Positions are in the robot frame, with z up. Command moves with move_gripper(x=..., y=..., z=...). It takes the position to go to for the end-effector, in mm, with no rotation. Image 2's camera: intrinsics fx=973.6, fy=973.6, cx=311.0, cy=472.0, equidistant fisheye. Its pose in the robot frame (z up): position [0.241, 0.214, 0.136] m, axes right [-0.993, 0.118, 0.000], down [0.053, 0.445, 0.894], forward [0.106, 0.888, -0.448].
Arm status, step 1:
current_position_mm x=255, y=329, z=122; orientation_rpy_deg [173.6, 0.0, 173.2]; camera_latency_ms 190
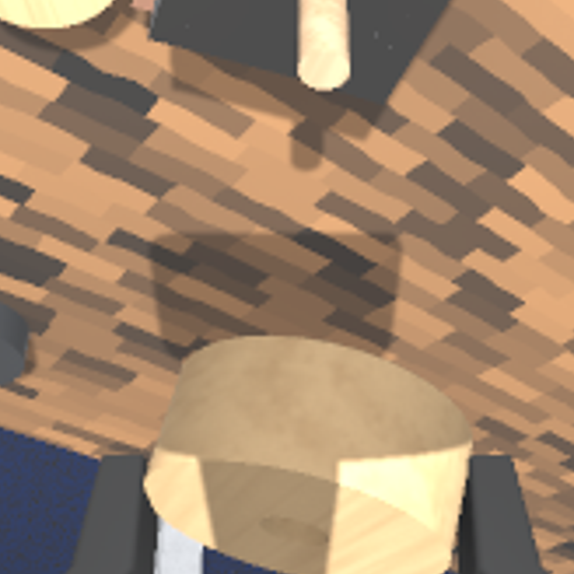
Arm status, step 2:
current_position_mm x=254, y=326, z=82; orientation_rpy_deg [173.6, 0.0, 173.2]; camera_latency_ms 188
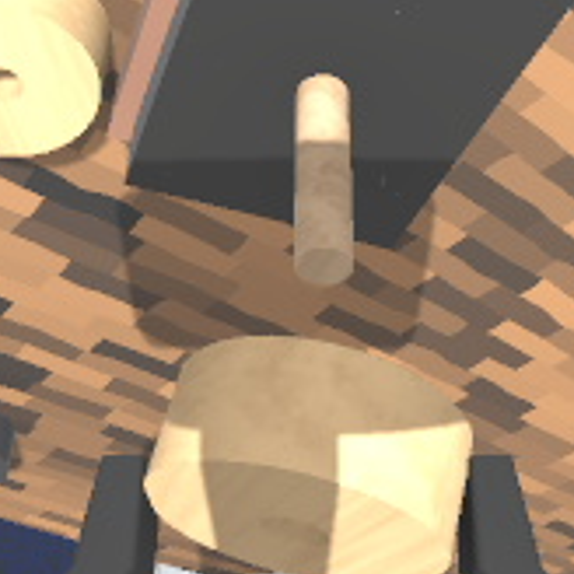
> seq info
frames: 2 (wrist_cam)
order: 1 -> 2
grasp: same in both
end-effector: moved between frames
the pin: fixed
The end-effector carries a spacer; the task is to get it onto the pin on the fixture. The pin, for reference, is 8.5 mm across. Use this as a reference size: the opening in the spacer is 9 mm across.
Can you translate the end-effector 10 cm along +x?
move_gripper(x=354, y=326, z=82)

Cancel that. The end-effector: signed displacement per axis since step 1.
x=-1, y=-3, z=-40
